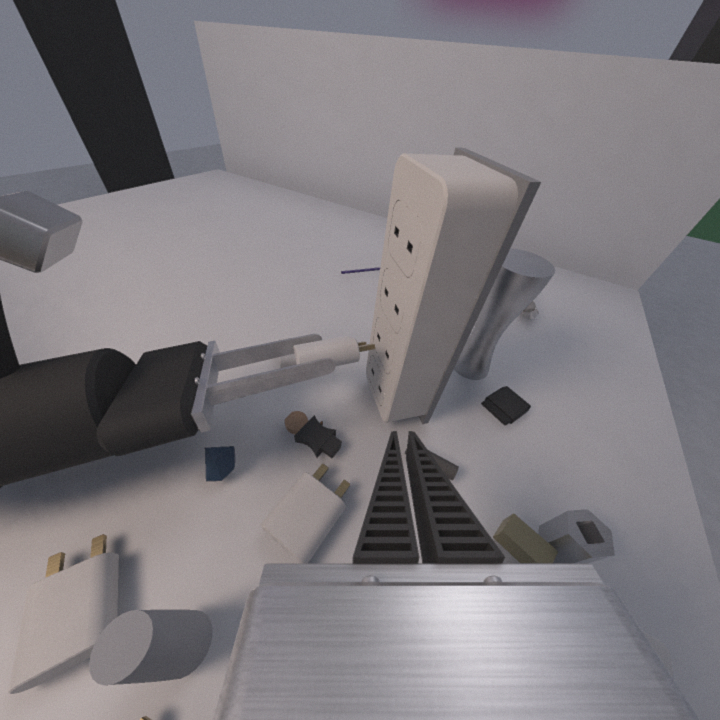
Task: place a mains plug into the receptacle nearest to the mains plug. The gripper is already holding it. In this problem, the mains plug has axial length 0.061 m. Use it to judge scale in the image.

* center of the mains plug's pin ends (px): [369, 344]
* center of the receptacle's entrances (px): [382, 345]
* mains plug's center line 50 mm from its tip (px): [310, 356]
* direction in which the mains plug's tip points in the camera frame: [0.95, -0.19, 0.25]
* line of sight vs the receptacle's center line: 71 degrees
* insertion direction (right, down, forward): [0.96, -0.14, 0.24]
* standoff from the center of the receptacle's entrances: 11.0 mm
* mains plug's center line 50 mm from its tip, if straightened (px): [309, 352]
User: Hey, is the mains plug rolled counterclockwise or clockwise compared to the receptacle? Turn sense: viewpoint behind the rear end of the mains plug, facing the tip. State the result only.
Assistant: counterclockwise
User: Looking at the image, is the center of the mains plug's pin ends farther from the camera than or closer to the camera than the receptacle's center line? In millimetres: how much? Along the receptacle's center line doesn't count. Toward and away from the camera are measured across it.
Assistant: Can't tell exactly from this view: somewhere between 8.0 mm closer and 3.0 mm farther. I'd look again from closer, or from another side.
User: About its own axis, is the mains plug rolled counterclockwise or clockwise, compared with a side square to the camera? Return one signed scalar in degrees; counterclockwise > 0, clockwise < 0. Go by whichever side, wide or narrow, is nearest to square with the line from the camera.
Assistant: -9
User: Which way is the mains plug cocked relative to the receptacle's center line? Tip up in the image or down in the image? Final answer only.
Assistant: up
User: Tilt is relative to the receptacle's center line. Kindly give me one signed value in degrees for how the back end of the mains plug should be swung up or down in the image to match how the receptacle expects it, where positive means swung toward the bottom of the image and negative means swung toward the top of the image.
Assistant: -3°
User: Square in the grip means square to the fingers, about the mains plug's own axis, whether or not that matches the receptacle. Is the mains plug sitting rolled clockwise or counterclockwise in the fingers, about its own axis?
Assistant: counterclockwise
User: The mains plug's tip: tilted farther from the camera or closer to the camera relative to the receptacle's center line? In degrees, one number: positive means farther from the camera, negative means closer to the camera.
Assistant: 1
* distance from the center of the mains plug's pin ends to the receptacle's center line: 2.4 mm
